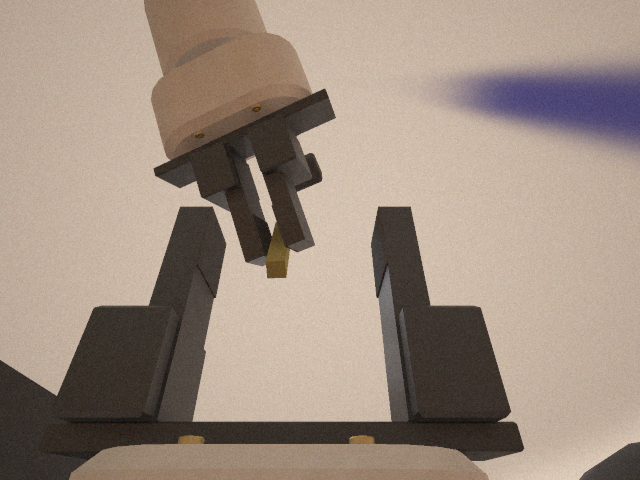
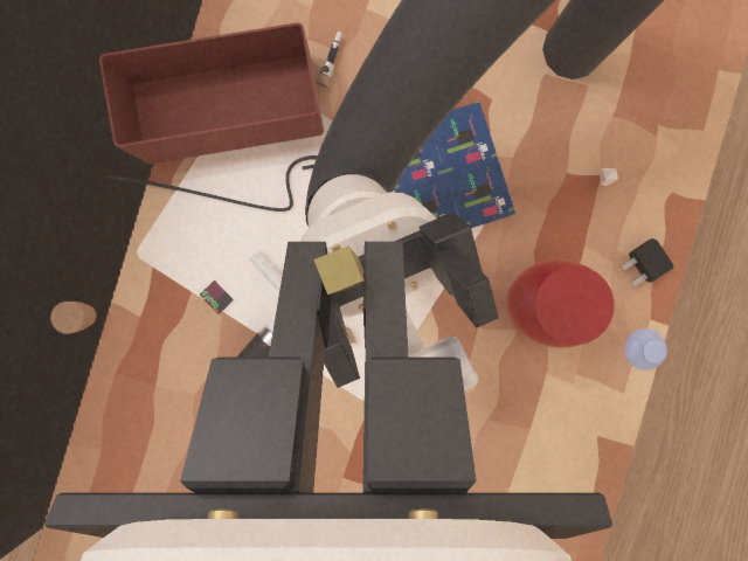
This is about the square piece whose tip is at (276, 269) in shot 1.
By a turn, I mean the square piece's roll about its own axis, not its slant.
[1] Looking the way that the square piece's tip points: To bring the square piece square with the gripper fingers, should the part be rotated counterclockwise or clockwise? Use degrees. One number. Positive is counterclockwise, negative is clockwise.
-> -22
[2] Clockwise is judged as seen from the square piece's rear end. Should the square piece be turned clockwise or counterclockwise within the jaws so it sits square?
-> Clockwise
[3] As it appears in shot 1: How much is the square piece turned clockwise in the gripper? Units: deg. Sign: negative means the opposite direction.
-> 22
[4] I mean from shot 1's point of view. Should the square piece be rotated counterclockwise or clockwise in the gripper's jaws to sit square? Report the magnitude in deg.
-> Counterclockwise, 22 degrees
